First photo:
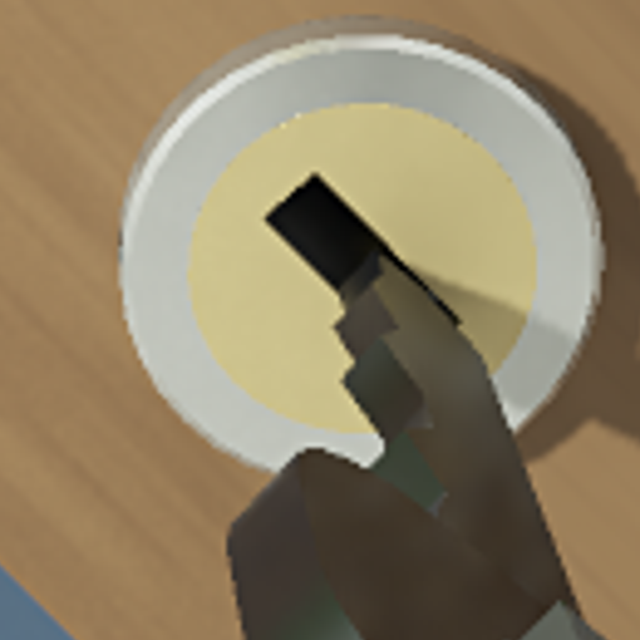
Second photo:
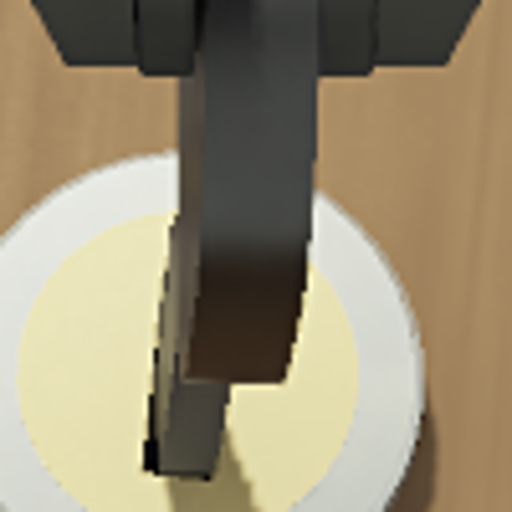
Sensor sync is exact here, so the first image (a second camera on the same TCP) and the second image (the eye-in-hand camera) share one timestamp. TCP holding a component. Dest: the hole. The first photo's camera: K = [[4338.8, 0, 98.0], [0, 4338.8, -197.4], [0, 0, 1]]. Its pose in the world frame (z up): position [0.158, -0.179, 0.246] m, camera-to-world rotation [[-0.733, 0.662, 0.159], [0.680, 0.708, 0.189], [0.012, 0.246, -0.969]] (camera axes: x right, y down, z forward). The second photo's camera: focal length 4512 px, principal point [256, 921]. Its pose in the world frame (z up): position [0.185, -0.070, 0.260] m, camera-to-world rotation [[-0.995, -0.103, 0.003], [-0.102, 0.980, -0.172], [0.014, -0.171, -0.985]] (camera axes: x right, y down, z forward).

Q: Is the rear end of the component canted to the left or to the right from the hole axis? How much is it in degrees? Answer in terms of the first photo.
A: right, 2.3 deg

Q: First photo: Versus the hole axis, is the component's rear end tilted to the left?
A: no

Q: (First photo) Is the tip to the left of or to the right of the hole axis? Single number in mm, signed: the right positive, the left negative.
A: 0.5

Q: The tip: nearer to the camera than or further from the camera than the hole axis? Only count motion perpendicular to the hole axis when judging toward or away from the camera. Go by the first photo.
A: further

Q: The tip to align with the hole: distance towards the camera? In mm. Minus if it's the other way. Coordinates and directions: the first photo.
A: 0.9

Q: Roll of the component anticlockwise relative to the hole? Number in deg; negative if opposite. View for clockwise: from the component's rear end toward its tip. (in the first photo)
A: 5.8

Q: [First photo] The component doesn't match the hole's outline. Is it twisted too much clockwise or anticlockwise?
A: anticlockwise

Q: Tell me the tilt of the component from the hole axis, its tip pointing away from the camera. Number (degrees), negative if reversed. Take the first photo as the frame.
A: 1.0
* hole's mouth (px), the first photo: [362, 269]
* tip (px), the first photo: [378, 288]
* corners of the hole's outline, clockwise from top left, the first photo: [262, 217], [316, 170], [462, 321], [408, 367]
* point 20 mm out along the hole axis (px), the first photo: [401, 462]
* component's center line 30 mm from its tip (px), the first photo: [475, 579]
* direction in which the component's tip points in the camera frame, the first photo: [-0.05, -0.22, 0.97]
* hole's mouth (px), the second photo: [187, 374]
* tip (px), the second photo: [184, 395]
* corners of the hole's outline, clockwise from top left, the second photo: [163, 268], [234, 275], [211, 481], [140, 473]
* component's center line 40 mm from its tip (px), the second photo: [234, 60]
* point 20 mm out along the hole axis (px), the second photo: [187, 218]
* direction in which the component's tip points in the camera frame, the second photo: [-0.06, 0.16, 0.99]
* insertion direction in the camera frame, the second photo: [-0.01, 0.17, 0.99]
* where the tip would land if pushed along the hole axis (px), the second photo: [184, 397]
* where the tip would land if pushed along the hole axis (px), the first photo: [378, 286]

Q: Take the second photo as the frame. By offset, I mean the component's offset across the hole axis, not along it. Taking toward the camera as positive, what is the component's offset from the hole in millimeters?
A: 1.0 mm

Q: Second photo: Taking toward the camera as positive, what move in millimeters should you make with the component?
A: -1.0 mm
